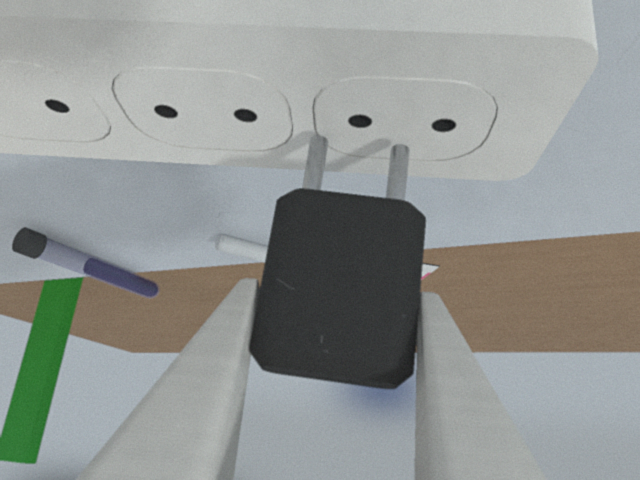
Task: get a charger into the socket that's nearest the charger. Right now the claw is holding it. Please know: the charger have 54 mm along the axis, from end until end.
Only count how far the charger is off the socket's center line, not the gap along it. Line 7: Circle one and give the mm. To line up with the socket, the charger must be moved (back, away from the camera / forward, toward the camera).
Forward, toward the camera, 3.7 mm

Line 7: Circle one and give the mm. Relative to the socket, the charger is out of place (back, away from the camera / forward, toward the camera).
Back, away from the camera, 3.7 mm

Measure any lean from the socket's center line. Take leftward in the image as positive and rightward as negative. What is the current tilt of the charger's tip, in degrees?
-3°

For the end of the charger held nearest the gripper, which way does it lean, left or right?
left

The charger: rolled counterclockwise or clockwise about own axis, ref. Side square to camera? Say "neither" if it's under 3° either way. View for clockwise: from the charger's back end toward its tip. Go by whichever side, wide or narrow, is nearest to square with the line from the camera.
neither

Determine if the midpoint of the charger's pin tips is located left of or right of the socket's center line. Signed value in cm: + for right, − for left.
-0.94

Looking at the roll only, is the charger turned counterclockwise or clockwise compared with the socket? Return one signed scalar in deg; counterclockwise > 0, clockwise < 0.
-1

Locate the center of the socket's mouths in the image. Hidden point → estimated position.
(401, 123)

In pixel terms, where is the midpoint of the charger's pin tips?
(359, 143)

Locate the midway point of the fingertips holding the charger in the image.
(338, 291)

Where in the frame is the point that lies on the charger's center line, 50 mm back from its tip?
(331, 356)

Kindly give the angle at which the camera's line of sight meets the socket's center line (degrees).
56°

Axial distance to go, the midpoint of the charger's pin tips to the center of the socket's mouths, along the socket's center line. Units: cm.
0.33 cm

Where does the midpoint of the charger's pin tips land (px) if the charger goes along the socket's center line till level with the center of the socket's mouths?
(360, 130)
